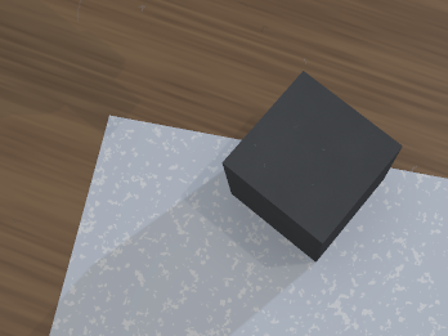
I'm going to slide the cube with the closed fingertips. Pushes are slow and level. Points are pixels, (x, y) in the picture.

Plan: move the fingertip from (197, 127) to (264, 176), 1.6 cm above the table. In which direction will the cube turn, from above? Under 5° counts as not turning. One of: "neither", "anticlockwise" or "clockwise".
anticlockwise
